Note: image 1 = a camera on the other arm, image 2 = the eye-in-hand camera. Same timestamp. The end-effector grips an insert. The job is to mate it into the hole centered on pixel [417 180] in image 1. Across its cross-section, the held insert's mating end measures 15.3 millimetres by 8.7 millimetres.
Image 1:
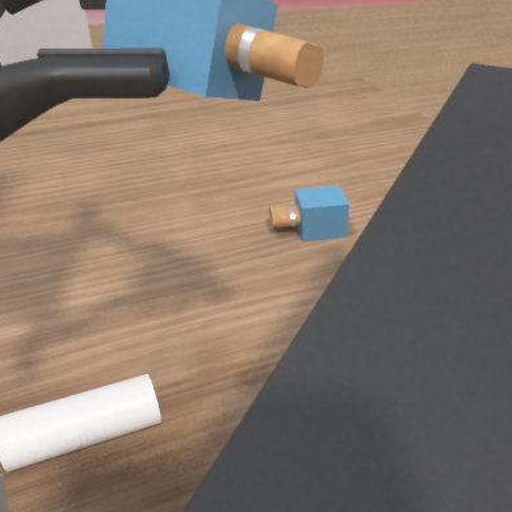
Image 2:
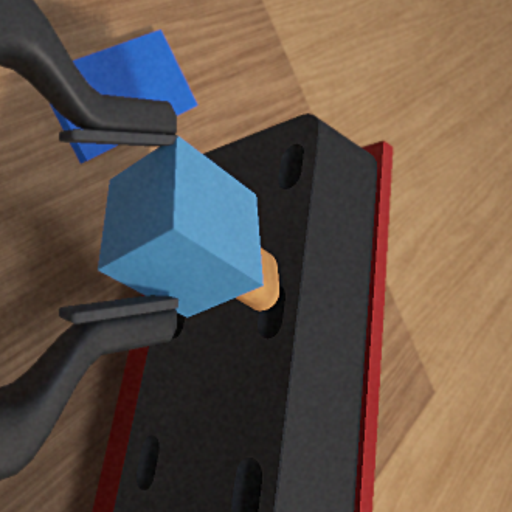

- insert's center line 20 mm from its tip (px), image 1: [226, 43]
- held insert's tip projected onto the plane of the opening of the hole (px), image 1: [428, 82]
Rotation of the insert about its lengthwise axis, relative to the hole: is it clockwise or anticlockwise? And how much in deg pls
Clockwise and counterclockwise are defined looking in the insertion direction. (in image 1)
18.5° anticlockwise
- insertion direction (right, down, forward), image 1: [0.94, 0.23, -0.25]
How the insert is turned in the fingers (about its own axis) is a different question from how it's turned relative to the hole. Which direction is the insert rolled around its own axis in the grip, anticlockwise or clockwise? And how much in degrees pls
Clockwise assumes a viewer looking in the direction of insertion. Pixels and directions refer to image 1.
29.6° anticlockwise
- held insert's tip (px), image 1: [309, 65]
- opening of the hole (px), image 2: [271, 310]
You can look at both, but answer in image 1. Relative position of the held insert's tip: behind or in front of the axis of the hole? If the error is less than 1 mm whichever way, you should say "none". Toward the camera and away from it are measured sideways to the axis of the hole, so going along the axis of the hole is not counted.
in front
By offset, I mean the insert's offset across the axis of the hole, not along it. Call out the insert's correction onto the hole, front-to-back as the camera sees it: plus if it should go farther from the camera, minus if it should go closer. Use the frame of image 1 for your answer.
+9 mm
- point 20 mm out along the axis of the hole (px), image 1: [331, 165]
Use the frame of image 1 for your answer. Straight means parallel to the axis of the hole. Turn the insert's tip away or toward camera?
away
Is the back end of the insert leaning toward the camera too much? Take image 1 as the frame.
No
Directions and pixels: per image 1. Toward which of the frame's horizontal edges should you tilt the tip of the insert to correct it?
Toward the top edge
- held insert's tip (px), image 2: [264, 282]
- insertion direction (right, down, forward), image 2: [0.79, 0.39, 0.47]
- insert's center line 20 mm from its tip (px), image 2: [209, 247]
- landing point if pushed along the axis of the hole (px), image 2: [331, 312]
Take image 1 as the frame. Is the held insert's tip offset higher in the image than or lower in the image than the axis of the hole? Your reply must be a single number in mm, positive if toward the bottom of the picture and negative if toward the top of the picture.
-20
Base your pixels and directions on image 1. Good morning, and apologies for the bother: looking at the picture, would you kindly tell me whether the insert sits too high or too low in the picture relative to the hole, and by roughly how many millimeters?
Too high, by 20 mm
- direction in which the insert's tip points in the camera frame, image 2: [0.71, 0.48, 0.51]
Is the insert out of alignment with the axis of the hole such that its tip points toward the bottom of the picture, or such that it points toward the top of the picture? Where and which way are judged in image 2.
down
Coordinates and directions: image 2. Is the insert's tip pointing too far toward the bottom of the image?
Yes
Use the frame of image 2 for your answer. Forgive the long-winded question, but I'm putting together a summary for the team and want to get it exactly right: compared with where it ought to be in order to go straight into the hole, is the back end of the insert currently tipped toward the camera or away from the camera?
Toward
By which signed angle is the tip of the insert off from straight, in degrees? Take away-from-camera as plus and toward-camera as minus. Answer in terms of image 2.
+3.5°
